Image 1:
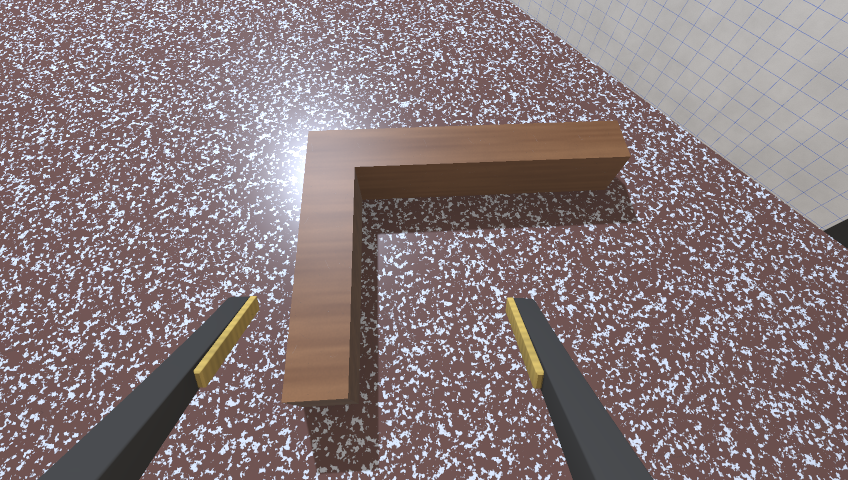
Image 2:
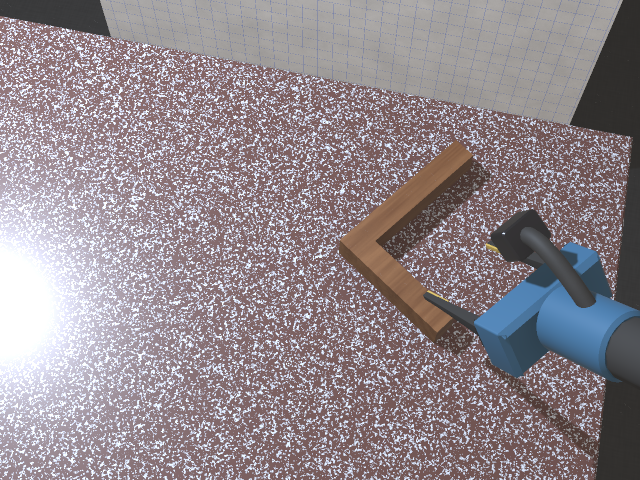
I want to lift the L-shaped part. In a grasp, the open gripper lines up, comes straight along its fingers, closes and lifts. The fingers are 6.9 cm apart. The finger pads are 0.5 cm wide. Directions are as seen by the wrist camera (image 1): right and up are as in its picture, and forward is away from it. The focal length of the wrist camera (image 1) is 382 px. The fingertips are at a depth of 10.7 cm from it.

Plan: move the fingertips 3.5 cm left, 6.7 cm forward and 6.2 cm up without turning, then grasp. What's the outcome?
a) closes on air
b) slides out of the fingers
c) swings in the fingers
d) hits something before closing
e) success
a

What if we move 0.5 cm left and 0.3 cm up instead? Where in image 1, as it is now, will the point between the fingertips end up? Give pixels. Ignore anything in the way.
(364, 293)

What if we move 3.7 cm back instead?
(361, 336)

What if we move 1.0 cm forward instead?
(386, 297)

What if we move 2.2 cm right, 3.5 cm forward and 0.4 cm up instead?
(451, 277)

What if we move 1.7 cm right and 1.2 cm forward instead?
(443, 296)

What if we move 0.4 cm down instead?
(382, 316)

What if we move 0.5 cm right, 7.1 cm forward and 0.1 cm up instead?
(411, 276)
